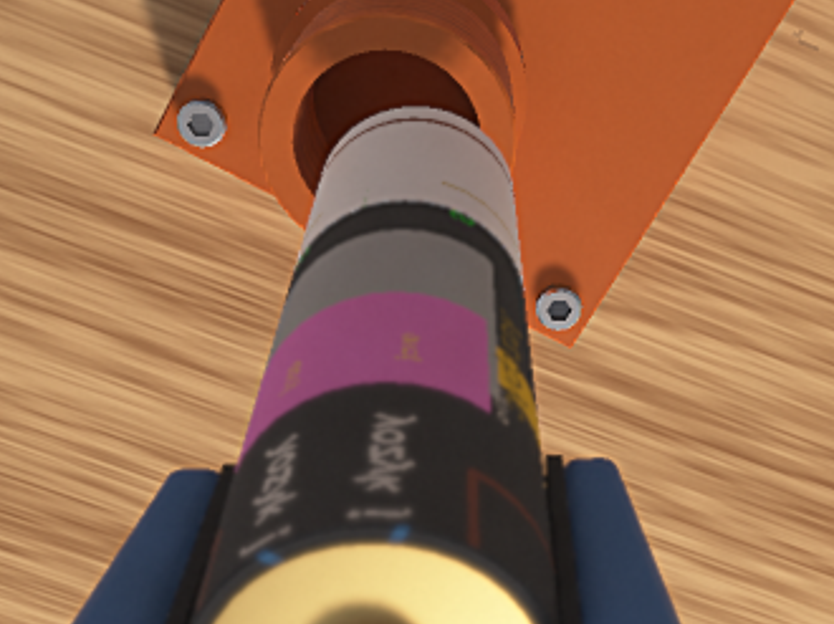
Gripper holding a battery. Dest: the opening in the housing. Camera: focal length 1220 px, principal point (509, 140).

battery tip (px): (417, 197)
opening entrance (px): (387, 142)
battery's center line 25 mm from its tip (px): (407, 304)
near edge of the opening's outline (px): (403, 51)
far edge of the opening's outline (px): (371, 228)
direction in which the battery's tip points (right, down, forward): [-0.04, -0.34, 0.94]
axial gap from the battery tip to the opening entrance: 10.2 mm
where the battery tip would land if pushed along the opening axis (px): (421, 168)
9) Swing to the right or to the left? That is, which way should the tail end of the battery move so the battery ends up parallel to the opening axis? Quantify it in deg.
1.3° left
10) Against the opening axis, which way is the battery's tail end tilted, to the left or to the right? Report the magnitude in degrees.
1.3° right
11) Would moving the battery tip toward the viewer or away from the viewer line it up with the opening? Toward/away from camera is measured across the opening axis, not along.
toward
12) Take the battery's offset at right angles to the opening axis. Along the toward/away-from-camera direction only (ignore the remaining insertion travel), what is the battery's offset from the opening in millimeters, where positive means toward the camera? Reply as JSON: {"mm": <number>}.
{"mm": -2.4}
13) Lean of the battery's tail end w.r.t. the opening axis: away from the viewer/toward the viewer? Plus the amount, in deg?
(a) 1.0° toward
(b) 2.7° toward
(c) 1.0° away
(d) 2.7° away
d
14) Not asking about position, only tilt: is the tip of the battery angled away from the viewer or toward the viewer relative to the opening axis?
toward
